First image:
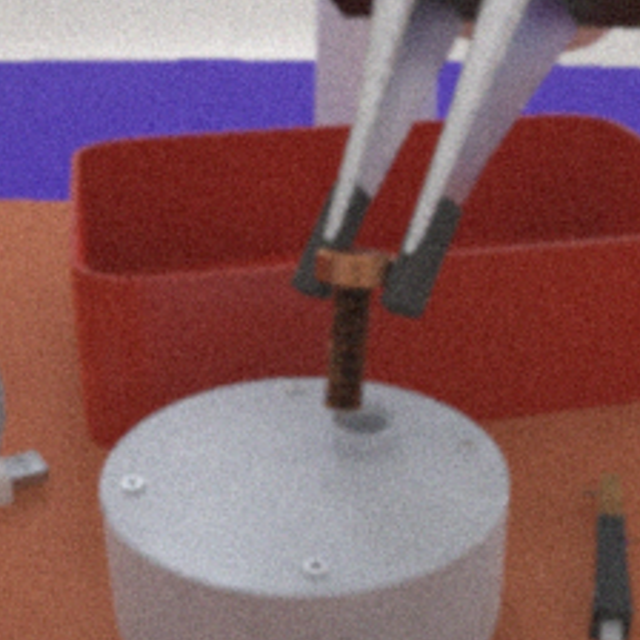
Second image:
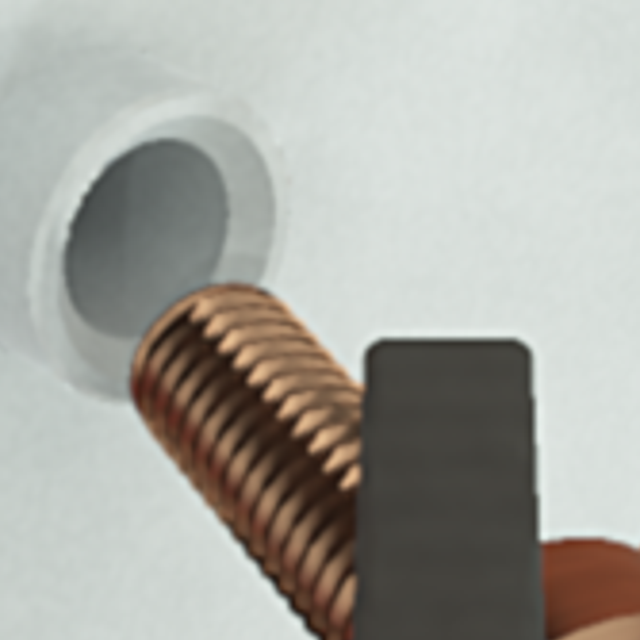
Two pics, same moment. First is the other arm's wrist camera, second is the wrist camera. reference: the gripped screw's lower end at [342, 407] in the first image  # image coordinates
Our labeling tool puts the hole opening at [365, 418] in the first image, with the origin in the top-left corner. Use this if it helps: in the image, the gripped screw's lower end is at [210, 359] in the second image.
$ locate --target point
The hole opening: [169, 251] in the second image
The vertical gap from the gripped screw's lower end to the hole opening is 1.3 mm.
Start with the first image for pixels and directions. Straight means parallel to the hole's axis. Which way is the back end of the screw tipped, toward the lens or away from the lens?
Away from the lens

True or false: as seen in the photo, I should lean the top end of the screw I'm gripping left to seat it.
True

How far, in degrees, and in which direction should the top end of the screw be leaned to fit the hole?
5.1° to the left

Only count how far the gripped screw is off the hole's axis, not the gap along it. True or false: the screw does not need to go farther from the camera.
True
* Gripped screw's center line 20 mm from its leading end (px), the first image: [350, 326]
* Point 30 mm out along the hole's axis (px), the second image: [593, 475]
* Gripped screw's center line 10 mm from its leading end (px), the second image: [297, 461]
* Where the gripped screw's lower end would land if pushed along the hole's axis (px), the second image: [194, 350]
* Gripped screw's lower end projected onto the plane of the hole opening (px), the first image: [342, 412]
